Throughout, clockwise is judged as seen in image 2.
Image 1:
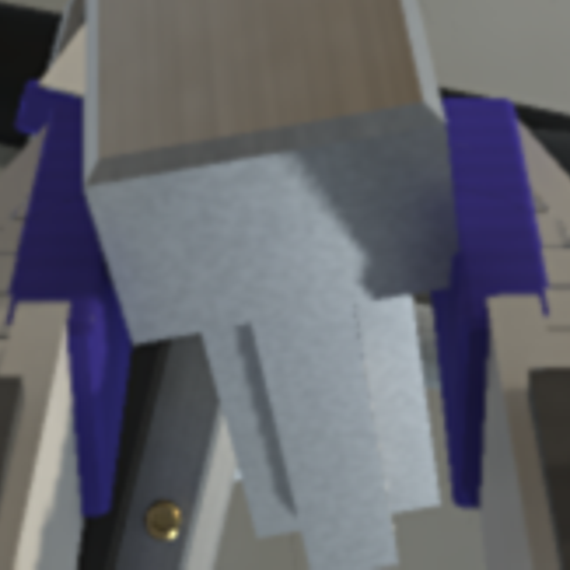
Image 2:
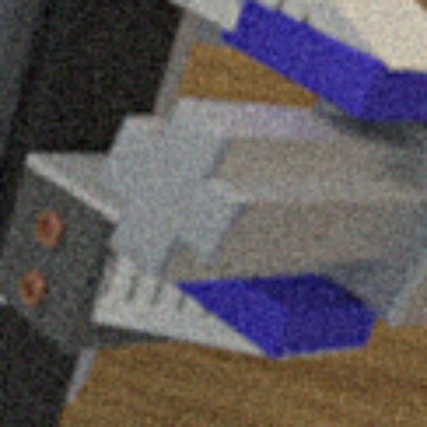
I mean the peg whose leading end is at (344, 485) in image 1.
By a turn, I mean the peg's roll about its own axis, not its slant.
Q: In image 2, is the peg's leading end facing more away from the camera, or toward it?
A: Toward
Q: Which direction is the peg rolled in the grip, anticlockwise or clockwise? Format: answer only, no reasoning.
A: Clockwise
